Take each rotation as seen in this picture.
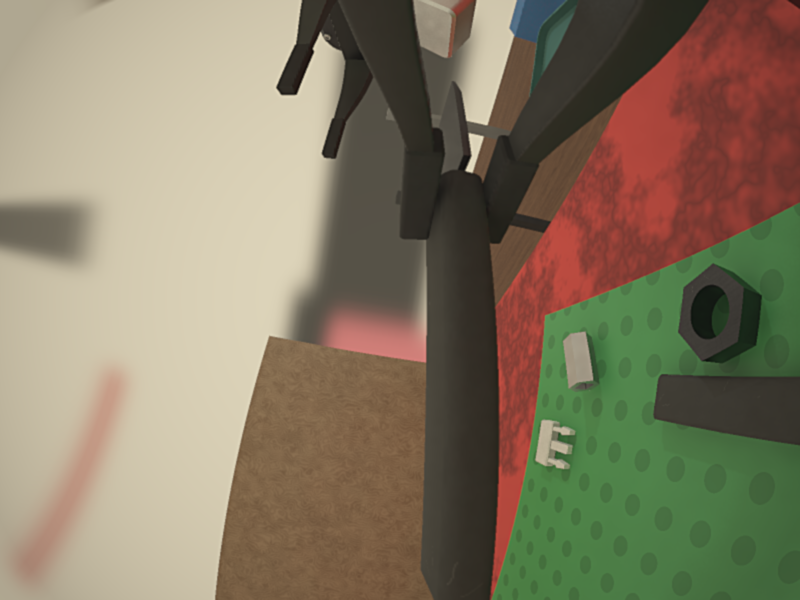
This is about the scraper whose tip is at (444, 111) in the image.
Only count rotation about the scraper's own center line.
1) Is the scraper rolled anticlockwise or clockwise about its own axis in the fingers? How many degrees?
clockwise, 4.4 degrees
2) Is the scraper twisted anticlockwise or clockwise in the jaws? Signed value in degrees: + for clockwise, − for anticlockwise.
4.4
